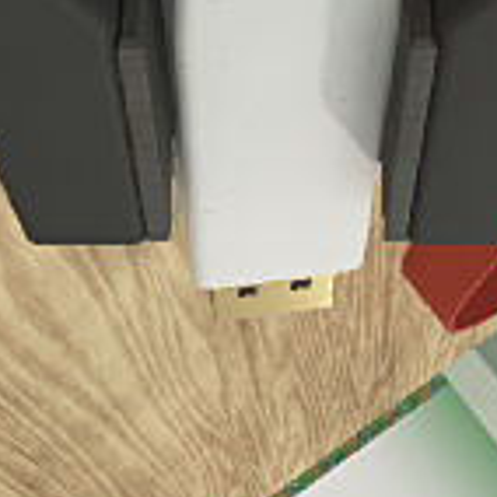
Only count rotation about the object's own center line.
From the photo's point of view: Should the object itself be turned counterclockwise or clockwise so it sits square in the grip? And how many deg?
Clockwise, 9 degrees

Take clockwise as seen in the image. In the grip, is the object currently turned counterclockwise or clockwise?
Counterclockwise
